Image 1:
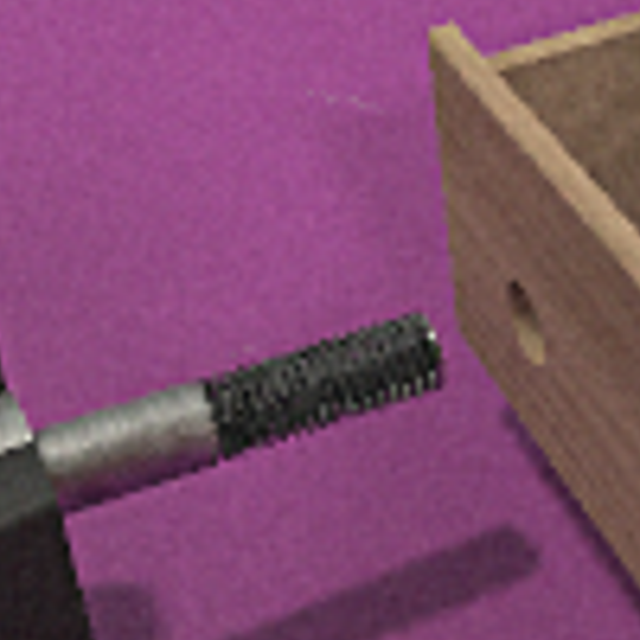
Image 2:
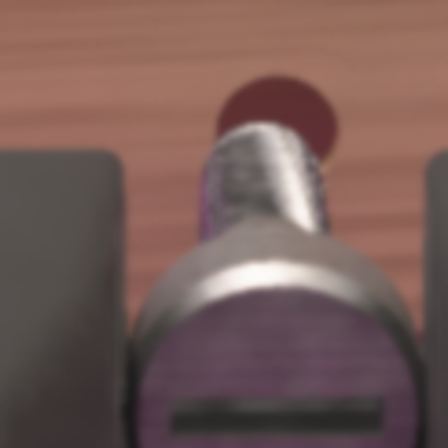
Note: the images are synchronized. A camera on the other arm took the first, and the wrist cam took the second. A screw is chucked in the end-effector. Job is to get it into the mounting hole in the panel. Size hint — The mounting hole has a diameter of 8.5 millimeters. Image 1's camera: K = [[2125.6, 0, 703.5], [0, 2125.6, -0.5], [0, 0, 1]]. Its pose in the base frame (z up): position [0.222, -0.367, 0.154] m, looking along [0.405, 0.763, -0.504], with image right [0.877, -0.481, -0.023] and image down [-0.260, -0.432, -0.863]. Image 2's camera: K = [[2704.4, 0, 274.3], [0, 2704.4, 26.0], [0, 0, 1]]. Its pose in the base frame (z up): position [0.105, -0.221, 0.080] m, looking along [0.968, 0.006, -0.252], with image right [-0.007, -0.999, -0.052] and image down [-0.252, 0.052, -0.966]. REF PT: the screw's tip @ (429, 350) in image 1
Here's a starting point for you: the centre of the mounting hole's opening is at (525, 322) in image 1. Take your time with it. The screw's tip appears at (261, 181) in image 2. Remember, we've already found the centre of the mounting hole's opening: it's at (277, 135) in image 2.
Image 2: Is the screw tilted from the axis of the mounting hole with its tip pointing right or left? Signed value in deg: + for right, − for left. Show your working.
Tip at (261, 181)
30 mm back along its center line: (271, 328)
If it were straight, that would be at (262, 353)
The difference has a component of 9.1 px right
At about 18.66 px/mm, that's 9.1 / 18.66 = 0.5 mm
Its rear end leans asin(0.5 / 30) = 1° that way, so its tip points left
Answer: -1
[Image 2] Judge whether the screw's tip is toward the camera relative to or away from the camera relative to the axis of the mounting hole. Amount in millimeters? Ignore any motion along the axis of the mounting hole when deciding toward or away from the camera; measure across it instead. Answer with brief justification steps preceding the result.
Image 2: tip at (261, 181), mounting hole at (277, 135)
Image 1: tip at (429, 350), mounting hole at (525, 322)
Let g be the gap along the axis, d the offset away from image 2's camera, and s the offset to the right in image 2
s ≈ -1.1 mm
In image 2 it looks 3.0 mm out along the axis: 0.29 g + 0.96 d + 0.01 s = 3.0
In image 1 it looks 9.2 mm out along the axis: 0.96 g + 0.2 d - 0.21 s = 9.2
Solving: g = 9.3 mm, d = 0.3 mm
Answer: 0.3 mm away
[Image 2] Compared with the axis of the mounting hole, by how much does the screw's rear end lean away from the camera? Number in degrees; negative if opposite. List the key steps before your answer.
If it were straight, the screw would be seen about 18° from end-on
It's seen about 15° from end-on
Its rear end leans 18 - 15 = 3° toward the camera, so its tip points away from the camera
Answer: -3
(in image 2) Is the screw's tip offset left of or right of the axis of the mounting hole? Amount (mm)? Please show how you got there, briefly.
Tip at (261, 181), mounting hole at (277, 135)
Gap along the axis ≈ 9.4 mm
Pushed straight in, it lands at (261, 139)
Its miss has a component of 16.3 px left
Scale that way ≈ 14.77 px/mm
Offset = 16.3 / 14.77 = 1.1 mm
Answer: 1.1 mm left
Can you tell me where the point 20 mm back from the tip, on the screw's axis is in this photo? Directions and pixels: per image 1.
(220, 418)
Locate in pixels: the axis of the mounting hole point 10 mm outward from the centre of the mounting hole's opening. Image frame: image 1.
(427, 357)
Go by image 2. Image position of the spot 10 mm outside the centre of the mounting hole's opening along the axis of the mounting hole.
(278, 180)
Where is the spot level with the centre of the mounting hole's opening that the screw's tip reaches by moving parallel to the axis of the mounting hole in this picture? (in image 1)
(521, 317)
